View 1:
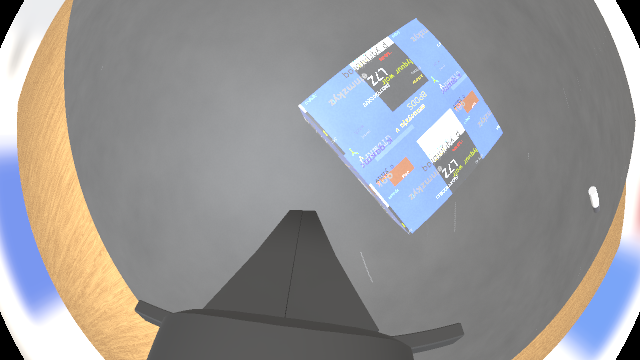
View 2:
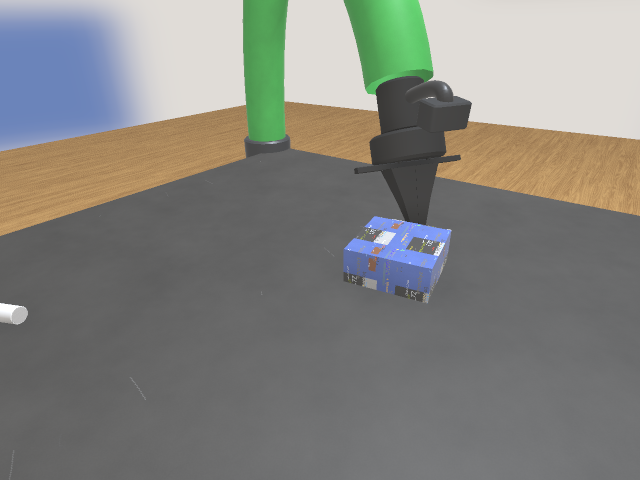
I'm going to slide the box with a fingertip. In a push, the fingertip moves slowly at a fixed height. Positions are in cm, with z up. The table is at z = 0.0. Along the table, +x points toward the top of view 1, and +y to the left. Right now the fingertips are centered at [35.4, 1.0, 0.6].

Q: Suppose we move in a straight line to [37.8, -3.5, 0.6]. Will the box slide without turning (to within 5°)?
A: No.

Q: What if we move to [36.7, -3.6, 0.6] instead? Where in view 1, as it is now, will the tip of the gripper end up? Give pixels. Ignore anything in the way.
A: [385, 192]

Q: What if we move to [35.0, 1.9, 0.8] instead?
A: [287, 221]

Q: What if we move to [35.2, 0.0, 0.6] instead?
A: [321, 218]

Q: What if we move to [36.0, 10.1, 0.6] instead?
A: [170, 200]
